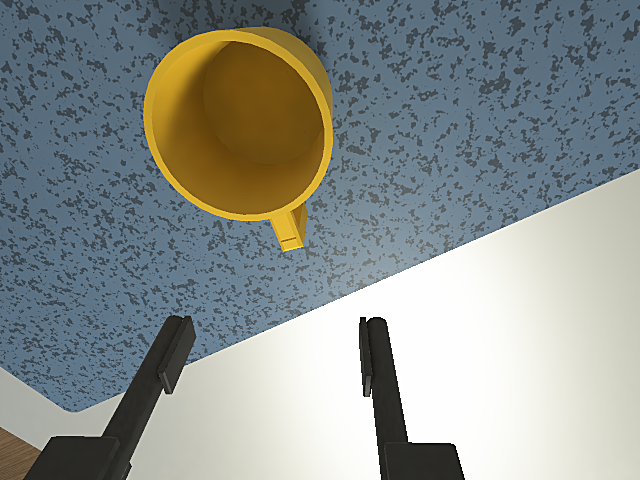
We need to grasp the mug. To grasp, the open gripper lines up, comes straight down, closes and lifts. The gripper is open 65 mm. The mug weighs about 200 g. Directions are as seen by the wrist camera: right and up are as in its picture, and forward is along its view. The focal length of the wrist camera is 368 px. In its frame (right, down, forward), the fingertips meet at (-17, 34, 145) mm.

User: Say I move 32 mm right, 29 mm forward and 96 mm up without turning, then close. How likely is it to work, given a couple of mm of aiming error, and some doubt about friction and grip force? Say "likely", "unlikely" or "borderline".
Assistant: likely

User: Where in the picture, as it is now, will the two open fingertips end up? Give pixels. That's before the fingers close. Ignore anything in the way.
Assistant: (281, 108) and (419, 107)

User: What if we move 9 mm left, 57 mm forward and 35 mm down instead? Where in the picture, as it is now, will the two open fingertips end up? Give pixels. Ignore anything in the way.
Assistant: (213, 364) and (331, 366)

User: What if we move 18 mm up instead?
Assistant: (194, 281) and (358, 282)
